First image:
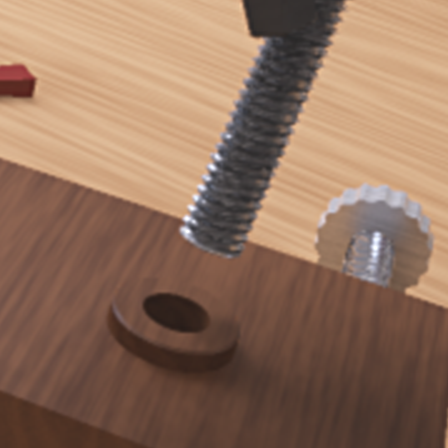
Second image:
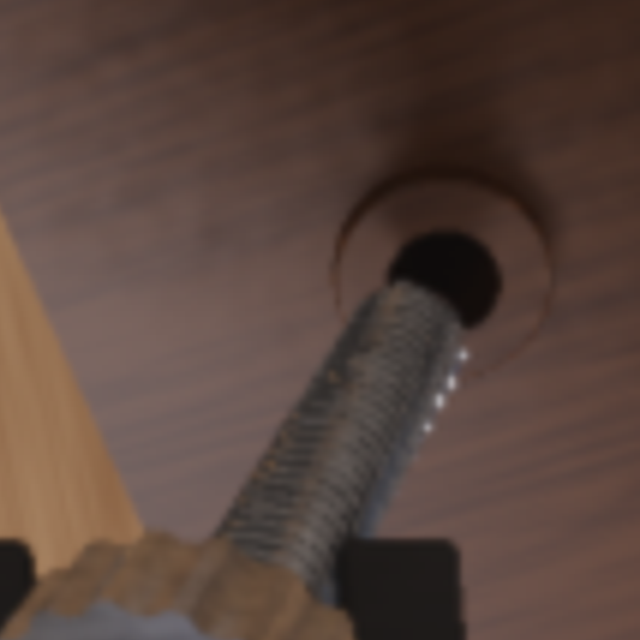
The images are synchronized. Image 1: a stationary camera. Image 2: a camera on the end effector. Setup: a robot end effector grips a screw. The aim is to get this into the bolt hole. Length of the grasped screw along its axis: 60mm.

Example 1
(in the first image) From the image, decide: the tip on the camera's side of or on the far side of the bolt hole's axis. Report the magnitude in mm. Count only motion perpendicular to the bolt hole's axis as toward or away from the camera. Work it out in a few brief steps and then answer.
The first image: tip at (209, 244), bolt hole at (176, 312)
The second image: tip at (408, 335), bolt hole at (443, 284)
Let g be the gap along the axis, d the offset away from the first image's camera, and s the offset to the right in the first image
s ≈ 1.7 mm
In the first image it looks 11.2 mm out along the axis: 0.85 g + 0.52 d = 11.2
In the second image it looks -3.3 mm across the axis (right is positive): -0.96 d - 0.29 s = -3.3
Solving: g = 11.4 mm, d = 2.9 mm
So: 2.9 mm to the far side

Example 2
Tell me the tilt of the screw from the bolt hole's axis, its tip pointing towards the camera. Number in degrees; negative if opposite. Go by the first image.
+13

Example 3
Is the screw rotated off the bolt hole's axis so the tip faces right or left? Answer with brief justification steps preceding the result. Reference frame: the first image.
Tip at (209, 244)
30 mm back along its center line: (288, 59)
If it were straight, that would be at (264, 65)
The difference has a component of 22.4 px right
At about 7.24 px/mm, that's 22.4 / 7.24 = 3.1 mm
Its rear end leans asin(3.1 / 30) = 6° that way, so its tip points left
So: Left

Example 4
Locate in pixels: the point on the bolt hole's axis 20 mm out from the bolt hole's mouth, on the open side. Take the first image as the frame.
(210, 200)

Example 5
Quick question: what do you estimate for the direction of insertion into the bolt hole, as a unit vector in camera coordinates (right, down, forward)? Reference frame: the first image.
[-0.15, 0.88, 0.45]

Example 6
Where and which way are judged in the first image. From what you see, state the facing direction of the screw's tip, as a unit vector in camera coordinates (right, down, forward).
[-0.32, 0.91, 0.27]

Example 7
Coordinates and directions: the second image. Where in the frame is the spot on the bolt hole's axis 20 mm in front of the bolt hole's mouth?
(452, 389)

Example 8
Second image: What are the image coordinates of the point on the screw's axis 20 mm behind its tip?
(345, 448)

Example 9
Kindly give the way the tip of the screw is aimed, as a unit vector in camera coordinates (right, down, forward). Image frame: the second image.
[0.34, -0.44, 0.83]

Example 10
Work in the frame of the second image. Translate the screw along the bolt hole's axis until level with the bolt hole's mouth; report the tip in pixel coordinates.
(406, 279)

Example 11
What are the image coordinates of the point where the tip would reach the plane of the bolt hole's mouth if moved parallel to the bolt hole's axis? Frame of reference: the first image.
(190, 306)

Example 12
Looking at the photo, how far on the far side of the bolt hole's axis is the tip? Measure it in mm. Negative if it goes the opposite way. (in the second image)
-0.7

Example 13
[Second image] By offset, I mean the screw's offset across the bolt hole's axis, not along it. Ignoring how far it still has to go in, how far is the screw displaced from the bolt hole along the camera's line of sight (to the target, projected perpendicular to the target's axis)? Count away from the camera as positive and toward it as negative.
-0.7 mm
